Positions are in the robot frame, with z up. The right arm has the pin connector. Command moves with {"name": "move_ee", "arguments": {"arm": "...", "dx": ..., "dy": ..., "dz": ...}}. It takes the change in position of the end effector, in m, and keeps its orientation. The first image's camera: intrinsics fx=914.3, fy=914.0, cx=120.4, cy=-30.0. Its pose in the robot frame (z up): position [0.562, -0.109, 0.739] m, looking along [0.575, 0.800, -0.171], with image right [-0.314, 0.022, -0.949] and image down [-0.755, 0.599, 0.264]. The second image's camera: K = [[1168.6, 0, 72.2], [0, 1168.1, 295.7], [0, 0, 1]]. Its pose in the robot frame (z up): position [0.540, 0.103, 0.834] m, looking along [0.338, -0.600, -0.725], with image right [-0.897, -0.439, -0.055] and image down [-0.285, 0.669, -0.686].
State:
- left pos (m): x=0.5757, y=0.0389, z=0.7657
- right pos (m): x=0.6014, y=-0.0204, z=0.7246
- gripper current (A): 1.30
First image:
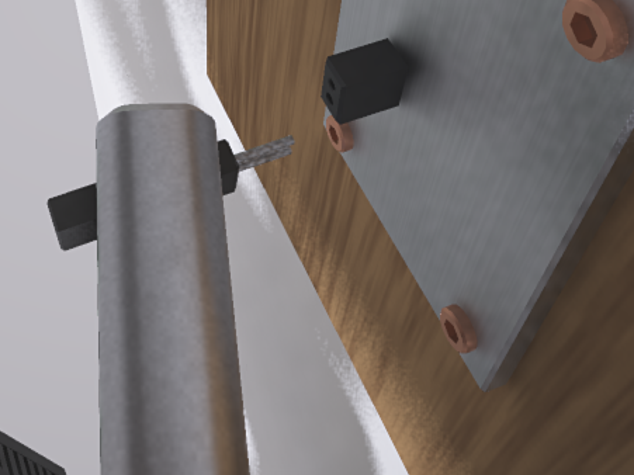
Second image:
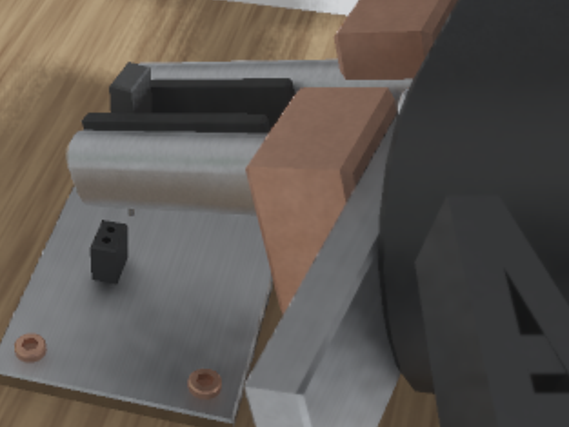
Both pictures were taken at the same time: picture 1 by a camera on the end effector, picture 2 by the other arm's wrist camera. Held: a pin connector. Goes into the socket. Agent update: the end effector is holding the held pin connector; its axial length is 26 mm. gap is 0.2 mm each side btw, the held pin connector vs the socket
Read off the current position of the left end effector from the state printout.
x=0.5757, y=0.0389, z=0.7657

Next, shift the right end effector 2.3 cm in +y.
{"name": "move_ee", "arguments": {"arm": "right", "dx": 0.0000, "dy": 0.0230, "dz": 0.0000}}

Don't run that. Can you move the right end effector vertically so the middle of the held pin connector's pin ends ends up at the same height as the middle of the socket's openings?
{"name": "move_ee", "arguments": {"arm": "right", "dx": 0.0000, "dy": 0.0000, "dz": -0.0068}}
